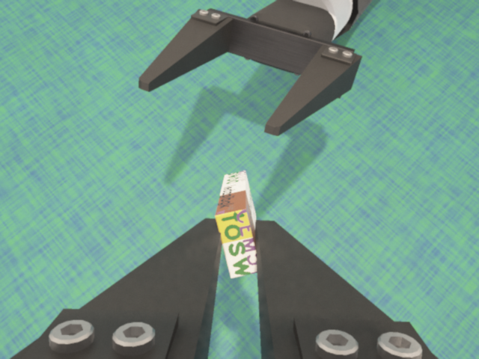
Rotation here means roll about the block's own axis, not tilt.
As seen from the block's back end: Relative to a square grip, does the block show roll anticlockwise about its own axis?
yes
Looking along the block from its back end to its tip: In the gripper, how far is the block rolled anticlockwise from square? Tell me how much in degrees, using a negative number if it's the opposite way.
+15
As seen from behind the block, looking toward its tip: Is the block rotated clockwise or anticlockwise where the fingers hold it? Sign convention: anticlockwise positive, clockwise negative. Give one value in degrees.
+15
